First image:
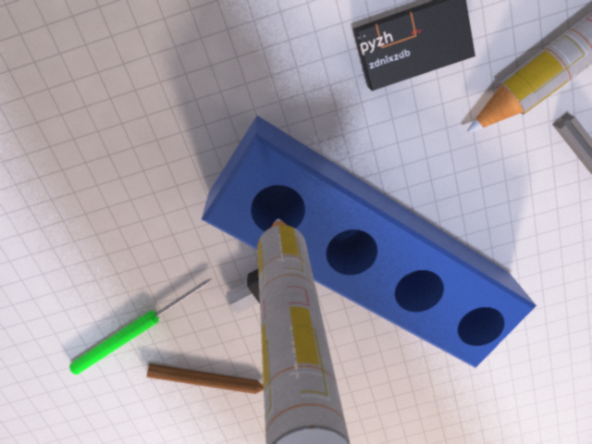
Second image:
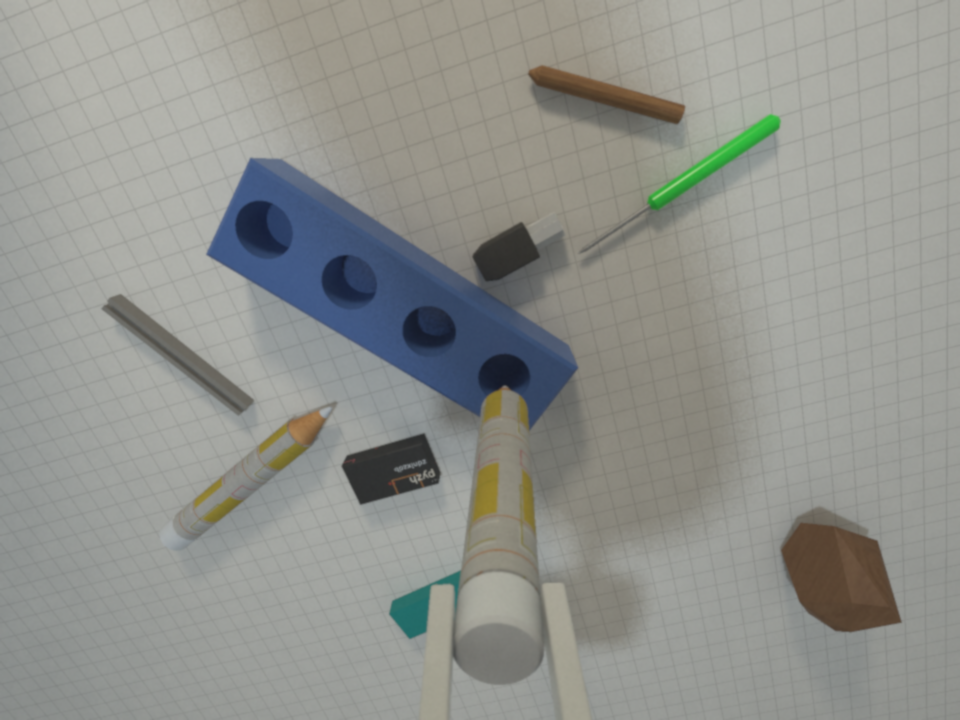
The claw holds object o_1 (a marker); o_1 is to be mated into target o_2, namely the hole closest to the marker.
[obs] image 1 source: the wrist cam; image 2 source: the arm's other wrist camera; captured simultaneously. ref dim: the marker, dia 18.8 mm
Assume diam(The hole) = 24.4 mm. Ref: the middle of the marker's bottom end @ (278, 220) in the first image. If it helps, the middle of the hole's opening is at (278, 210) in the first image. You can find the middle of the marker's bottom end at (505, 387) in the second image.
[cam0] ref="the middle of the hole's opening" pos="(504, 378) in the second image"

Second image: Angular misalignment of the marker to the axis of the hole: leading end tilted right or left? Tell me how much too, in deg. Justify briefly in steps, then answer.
Leading end at (505, 387)
50 mm back along its center line: (503, 443)
If it were straight, that would be at (508, 444)
The difference has a component of 4.9 px left
At about 2.82 px/mm, that's 4.9 / 2.82 = 1.7 mm
Its rear end leans asin(1.7 / 50) = 2° that way, so its leading end points right
Answer: right, 2 degrees
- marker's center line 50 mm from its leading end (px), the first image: (286, 283)
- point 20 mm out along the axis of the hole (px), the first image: (279, 229)
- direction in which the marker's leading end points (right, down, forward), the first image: [-0.09, -0.43, 0.90]
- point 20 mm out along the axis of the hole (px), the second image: (505, 396)
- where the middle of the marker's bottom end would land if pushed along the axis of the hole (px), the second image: (504, 378)
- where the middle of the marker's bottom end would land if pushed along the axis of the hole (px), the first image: (277, 210)
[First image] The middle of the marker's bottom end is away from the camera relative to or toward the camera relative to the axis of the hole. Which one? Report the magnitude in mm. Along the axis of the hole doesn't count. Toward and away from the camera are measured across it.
0.0 mm
